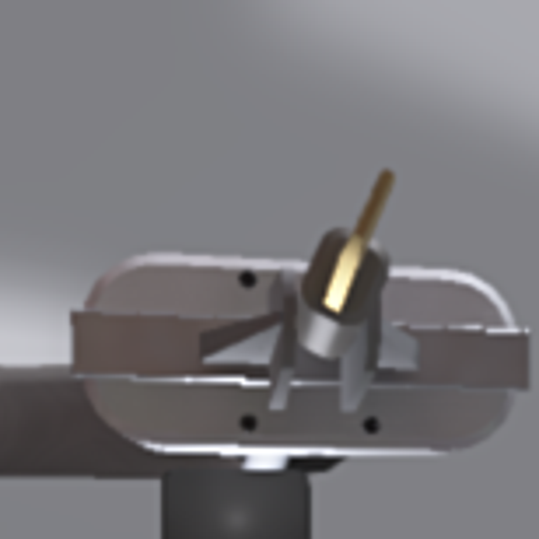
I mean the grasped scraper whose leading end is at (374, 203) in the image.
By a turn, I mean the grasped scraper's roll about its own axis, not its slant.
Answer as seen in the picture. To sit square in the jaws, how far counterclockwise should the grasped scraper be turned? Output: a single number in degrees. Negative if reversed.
25
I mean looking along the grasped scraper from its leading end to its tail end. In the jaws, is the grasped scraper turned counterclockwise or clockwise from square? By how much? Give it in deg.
25° clockwise
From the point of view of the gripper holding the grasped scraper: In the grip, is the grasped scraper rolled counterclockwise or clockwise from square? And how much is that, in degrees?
25° counterclockwise
